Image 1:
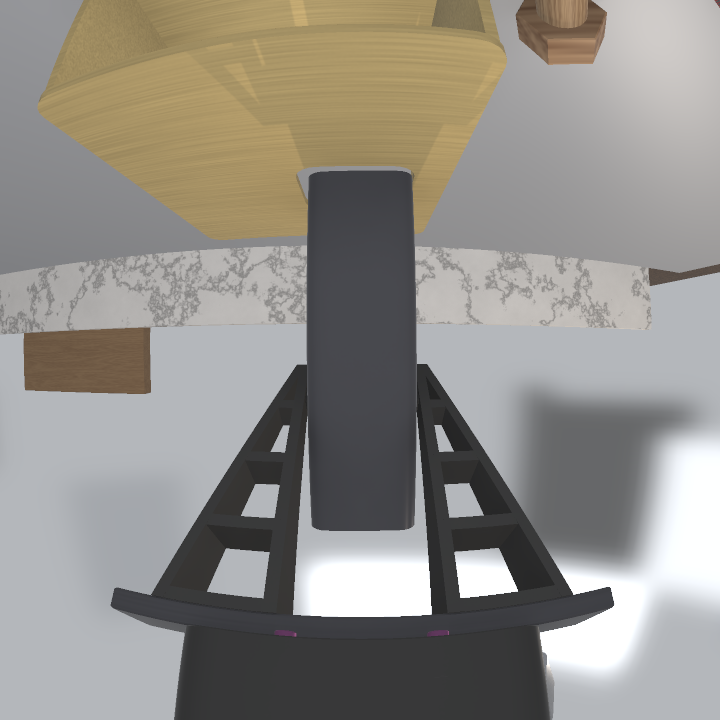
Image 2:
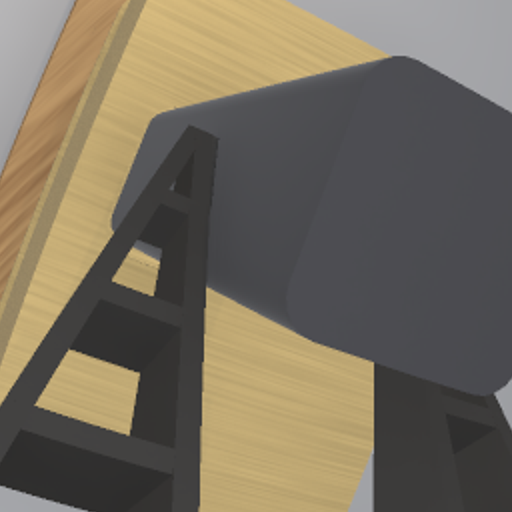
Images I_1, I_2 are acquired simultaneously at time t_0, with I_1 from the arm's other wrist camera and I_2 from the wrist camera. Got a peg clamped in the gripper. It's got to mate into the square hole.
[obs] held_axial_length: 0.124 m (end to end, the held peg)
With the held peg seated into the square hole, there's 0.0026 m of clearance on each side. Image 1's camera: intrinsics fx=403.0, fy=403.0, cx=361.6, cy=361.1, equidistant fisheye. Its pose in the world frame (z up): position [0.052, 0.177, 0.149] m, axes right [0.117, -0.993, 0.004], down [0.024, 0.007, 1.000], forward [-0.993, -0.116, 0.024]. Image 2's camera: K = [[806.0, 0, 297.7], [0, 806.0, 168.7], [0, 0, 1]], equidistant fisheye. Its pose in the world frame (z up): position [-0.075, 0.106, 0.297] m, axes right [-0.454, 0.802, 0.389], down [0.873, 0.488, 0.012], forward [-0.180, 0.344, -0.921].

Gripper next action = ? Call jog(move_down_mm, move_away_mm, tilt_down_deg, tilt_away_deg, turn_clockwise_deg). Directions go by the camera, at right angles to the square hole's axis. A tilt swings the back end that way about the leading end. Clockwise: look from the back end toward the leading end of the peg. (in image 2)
jog(1.1, 1.7, 0, 0, 0)
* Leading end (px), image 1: (360, 190)
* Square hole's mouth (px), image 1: (355, 189)
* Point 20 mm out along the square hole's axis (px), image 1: (355, 238)
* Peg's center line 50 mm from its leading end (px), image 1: (361, 318)
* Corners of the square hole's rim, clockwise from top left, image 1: (292, 168), (417, 166), (405, 208), (308, 209)
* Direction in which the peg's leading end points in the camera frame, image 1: [-0.01, -1.00, -0.02]
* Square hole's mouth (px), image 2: (197, 200)
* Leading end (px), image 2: (192, 195)
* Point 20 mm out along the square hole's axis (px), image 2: (219, 204)
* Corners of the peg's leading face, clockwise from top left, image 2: (156, 104), (276, 158), (228, 282), (104, 234)
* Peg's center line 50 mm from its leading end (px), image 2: (254, 205)
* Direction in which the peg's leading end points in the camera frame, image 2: [-0.39, -0.01, 0.92]
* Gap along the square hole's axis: 0 mm
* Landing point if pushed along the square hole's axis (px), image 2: (192, 195)
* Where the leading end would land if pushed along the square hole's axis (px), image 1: (360, 190)
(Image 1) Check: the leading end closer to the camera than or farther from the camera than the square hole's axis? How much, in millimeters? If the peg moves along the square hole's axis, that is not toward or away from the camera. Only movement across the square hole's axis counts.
Farther, 1 mm
